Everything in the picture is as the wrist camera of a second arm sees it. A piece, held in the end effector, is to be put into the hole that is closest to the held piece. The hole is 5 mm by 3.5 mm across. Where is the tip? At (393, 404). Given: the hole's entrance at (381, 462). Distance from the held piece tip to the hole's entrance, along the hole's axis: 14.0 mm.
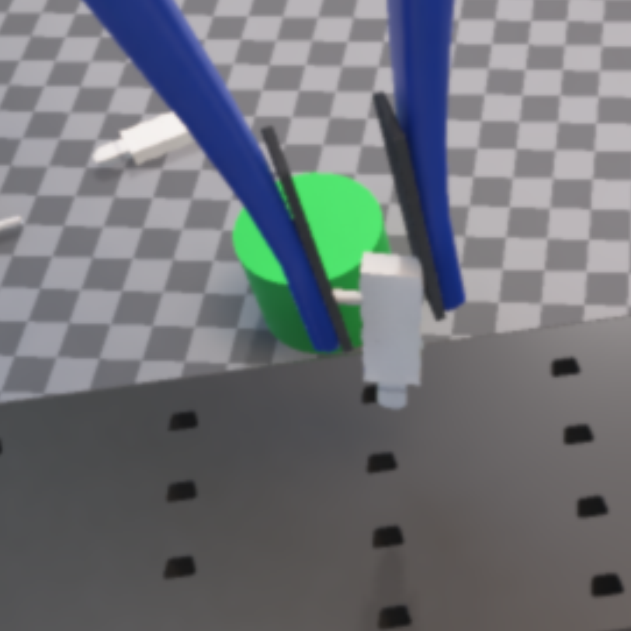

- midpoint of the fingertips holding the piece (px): (387, 315)
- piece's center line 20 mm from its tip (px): (392, 319)
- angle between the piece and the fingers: 10°
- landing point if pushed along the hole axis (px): (406, 452)
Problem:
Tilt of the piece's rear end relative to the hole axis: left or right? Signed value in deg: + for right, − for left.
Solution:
+9
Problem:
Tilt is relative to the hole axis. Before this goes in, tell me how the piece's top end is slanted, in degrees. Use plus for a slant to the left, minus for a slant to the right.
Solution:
-9°
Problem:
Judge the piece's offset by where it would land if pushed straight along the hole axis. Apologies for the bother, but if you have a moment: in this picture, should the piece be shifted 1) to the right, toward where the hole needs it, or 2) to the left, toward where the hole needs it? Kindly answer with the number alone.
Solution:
2
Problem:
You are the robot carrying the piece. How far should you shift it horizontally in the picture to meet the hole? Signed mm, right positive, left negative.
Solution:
-4.4 mm
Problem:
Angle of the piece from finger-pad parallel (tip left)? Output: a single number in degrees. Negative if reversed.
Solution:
+10
